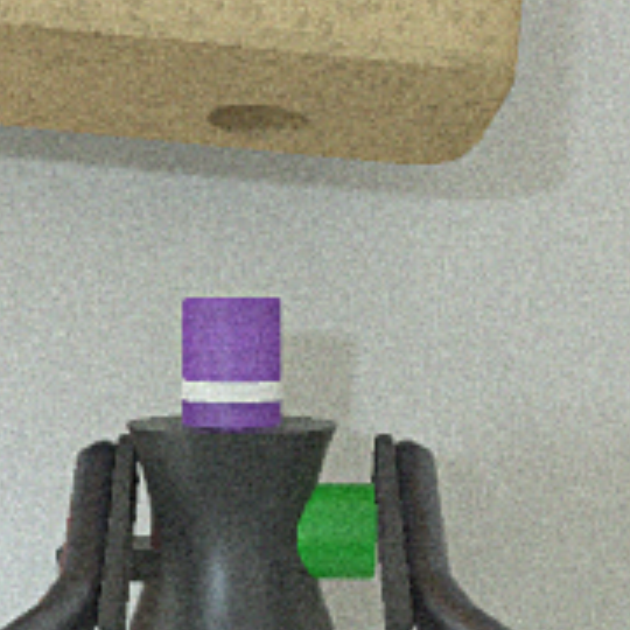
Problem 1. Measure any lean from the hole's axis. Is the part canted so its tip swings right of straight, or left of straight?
Left
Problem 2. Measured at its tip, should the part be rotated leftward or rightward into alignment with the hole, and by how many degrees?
Rightward, 5°
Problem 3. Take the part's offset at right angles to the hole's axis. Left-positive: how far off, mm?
1 mm
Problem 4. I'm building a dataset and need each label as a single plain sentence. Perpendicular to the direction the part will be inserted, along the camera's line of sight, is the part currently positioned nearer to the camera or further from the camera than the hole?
It is positioned nearer to the camera.
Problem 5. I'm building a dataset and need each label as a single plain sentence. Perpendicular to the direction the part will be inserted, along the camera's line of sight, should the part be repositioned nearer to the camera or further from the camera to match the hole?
It should be repositioned further from the camera.
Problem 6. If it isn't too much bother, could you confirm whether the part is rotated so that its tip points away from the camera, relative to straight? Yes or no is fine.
No
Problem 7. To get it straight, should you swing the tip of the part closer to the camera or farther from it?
farther
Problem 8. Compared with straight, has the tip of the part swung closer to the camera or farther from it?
closer
